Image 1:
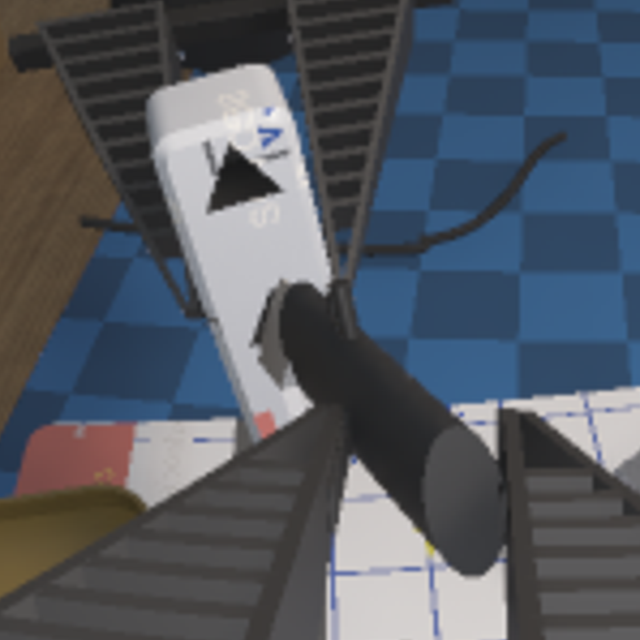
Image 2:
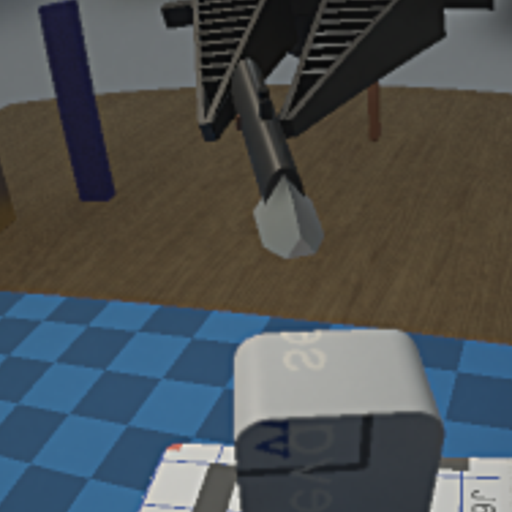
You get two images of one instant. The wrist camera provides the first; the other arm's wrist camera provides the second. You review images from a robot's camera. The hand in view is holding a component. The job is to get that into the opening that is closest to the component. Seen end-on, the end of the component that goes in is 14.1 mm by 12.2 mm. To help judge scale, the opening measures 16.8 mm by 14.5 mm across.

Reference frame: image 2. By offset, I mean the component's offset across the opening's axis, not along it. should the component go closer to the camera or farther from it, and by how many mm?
farther from the camera, 3.1 mm

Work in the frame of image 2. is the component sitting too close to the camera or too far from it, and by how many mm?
too close to the camera, 3.1 mm

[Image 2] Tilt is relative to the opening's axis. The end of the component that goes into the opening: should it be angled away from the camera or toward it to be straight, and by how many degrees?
Toward the camera, 18°

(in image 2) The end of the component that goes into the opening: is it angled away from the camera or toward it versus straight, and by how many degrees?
Away from the camera, 18°

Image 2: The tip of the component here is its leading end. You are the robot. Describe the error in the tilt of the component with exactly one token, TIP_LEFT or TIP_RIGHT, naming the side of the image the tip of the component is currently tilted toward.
TIP_RIGHT
